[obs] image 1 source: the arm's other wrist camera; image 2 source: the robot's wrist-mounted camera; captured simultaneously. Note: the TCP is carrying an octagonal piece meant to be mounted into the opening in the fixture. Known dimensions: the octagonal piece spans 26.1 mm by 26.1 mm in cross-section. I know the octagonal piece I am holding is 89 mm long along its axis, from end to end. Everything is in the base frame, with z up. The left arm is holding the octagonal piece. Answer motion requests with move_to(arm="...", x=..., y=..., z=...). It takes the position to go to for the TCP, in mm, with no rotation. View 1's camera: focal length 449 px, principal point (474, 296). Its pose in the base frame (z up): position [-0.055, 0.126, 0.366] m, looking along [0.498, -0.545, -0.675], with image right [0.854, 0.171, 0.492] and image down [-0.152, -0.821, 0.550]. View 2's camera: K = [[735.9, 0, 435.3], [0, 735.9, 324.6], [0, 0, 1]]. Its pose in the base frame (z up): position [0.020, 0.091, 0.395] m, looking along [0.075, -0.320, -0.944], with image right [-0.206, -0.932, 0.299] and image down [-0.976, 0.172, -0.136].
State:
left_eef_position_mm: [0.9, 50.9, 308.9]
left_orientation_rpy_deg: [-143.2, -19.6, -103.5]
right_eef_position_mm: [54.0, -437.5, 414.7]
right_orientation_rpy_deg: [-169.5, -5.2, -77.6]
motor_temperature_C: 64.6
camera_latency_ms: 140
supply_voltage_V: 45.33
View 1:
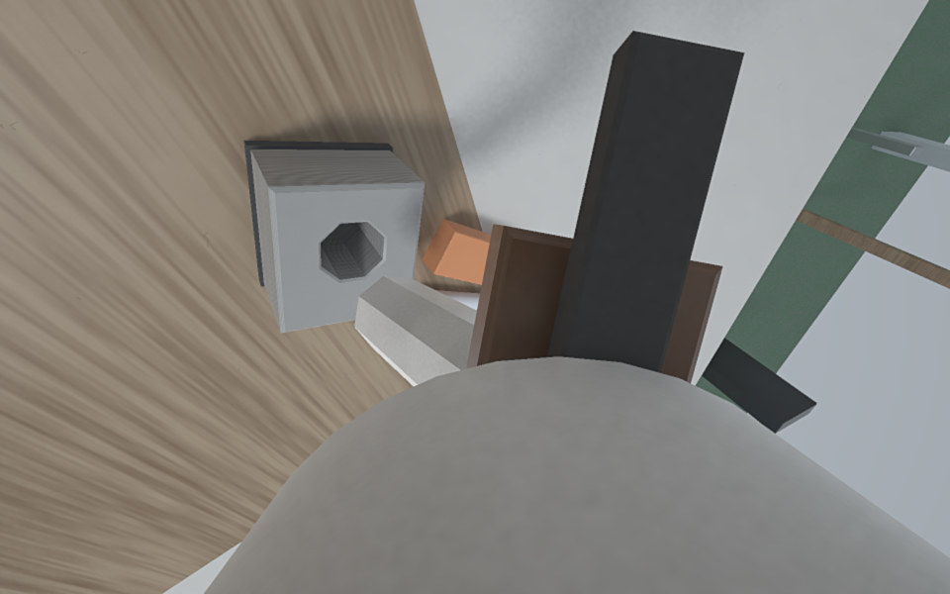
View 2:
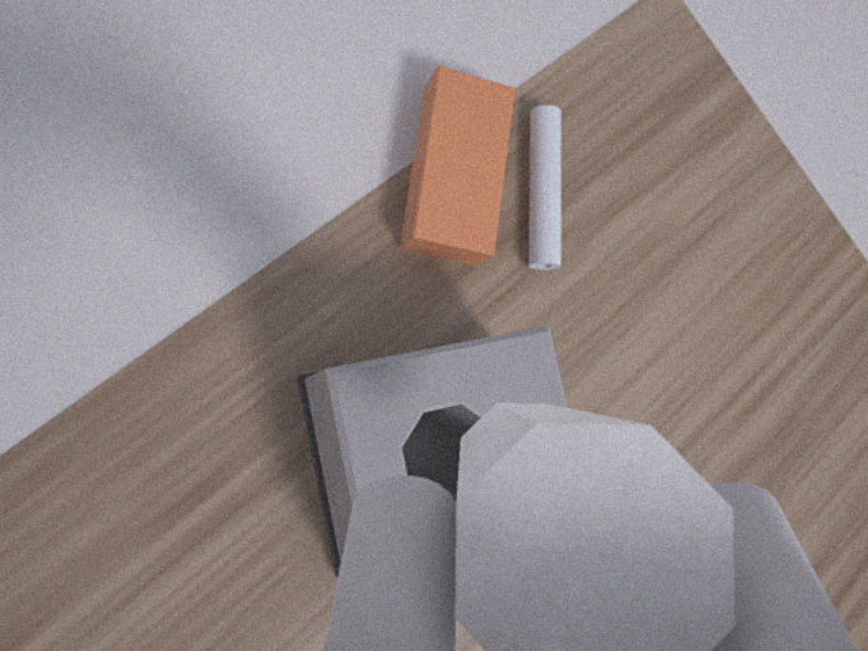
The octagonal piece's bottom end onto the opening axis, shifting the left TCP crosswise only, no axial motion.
move_to(arm="left", x=1.0, y=51.1, z=308.9)
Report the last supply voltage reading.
45.33 V
